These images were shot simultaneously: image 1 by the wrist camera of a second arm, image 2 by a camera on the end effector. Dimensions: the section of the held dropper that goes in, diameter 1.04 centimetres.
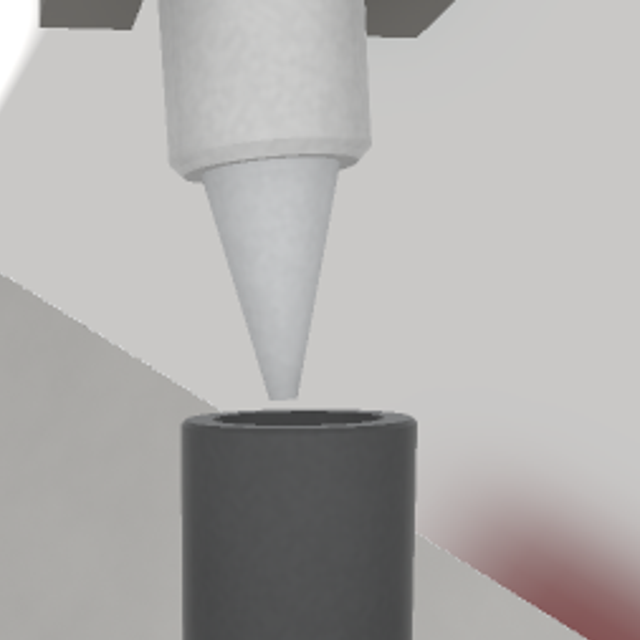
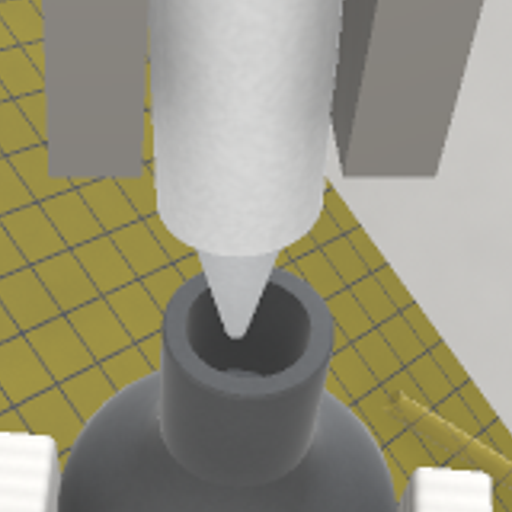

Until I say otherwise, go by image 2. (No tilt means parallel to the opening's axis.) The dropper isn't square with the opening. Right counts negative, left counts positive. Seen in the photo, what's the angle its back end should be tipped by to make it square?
-3°

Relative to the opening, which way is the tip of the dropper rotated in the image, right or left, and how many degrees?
Right, 3 degrees

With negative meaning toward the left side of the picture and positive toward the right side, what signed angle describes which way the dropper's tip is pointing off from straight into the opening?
+3°

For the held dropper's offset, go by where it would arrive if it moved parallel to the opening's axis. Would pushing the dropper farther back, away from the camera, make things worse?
No

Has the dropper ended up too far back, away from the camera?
No

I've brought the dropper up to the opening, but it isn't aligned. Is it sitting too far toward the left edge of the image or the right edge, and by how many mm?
The left edge, 1 mm

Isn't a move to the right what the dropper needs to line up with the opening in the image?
Yes

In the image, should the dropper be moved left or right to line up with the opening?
Right

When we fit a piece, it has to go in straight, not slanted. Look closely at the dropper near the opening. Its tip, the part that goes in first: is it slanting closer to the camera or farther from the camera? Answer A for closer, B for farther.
A

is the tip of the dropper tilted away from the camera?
no
